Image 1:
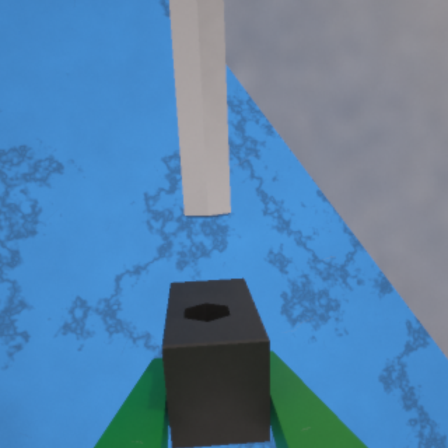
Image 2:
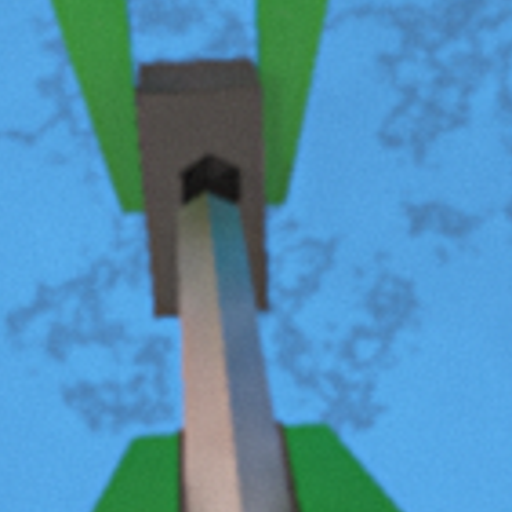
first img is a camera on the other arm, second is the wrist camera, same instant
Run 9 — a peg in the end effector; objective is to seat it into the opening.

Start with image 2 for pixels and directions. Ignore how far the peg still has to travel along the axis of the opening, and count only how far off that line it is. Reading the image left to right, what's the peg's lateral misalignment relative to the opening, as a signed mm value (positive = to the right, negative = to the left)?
-1.3 mm
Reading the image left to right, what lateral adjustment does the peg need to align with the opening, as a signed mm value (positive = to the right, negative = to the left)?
+1.3 mm
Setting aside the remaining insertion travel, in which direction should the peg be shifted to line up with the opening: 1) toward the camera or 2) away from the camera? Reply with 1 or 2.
2
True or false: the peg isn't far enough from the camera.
True
